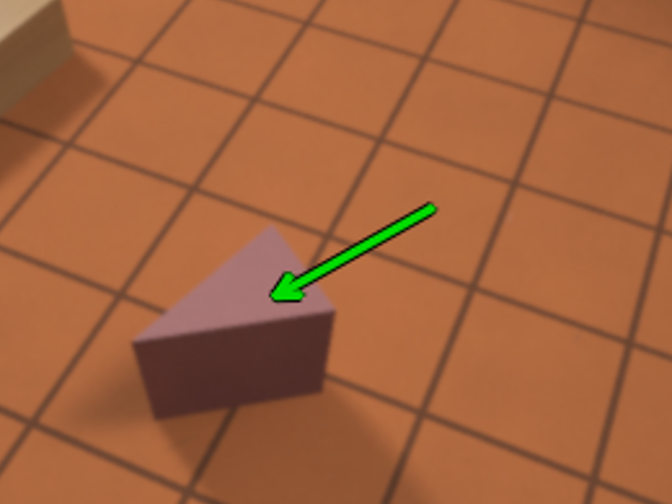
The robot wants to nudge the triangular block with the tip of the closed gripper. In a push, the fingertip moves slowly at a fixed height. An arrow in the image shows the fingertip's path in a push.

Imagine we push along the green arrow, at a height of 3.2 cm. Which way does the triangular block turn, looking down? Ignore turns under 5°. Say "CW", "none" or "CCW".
none
